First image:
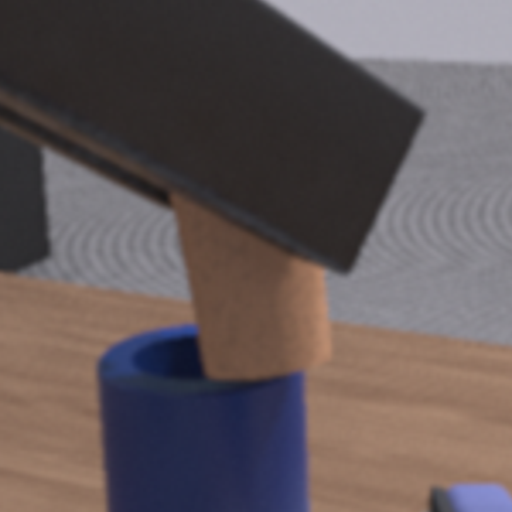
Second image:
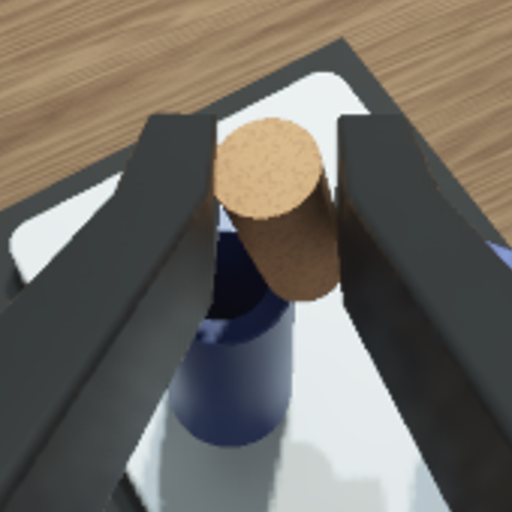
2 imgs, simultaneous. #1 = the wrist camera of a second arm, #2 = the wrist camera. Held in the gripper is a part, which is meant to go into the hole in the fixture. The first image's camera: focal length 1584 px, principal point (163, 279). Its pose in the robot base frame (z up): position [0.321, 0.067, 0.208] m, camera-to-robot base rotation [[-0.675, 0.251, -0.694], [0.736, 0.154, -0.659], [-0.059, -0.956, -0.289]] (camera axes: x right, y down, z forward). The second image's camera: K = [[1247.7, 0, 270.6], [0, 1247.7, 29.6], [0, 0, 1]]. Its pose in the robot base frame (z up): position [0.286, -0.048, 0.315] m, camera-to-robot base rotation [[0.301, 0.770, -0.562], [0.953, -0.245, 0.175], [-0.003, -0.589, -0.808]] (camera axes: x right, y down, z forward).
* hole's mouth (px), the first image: (199, 355)
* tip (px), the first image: (269, 364)
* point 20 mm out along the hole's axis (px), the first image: (188, 157)
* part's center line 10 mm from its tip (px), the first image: (253, 257)
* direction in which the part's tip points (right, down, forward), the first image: [0.15, 0.98, 0.12]
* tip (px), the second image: (304, 263)
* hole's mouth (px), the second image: (221, 274)
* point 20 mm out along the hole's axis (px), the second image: (215, 206)
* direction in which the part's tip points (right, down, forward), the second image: [0.20, 0.58, 0.79]
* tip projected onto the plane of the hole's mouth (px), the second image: (304, 270)
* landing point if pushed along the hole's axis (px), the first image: (269, 386)
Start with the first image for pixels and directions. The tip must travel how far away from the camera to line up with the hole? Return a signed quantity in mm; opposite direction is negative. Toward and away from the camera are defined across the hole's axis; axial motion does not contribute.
+9
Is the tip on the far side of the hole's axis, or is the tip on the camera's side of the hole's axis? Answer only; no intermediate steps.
camera's side
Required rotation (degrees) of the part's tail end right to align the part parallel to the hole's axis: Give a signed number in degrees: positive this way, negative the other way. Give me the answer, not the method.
+6
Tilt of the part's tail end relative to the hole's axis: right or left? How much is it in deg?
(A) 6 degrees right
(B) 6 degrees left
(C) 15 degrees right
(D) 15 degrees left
B
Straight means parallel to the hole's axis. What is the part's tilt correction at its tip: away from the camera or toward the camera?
The tip needs 10° away from the camera.
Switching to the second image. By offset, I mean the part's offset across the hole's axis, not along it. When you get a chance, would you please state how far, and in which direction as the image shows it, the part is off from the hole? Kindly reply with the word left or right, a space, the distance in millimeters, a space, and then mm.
right 12 mm
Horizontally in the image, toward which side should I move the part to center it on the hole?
The left.
